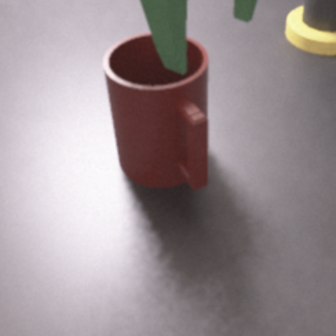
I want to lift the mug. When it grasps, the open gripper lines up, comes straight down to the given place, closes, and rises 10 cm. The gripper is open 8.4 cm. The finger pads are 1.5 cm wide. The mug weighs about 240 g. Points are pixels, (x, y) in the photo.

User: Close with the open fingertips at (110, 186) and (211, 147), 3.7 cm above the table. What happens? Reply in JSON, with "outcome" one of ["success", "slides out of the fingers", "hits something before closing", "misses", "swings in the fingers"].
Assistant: {"outcome": "success"}
